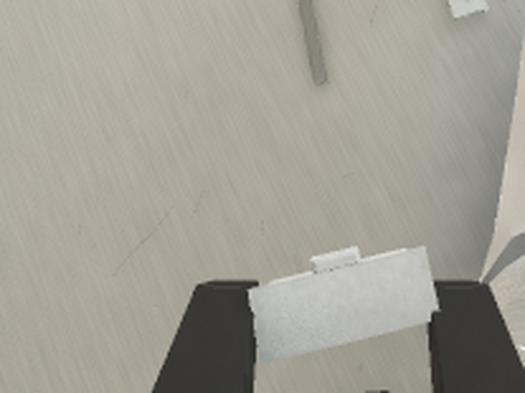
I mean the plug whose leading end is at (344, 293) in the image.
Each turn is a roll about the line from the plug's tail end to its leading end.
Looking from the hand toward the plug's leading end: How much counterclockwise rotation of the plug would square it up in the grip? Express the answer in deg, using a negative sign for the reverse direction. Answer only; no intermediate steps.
-13
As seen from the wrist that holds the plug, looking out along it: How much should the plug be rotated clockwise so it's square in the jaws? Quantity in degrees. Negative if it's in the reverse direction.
+13
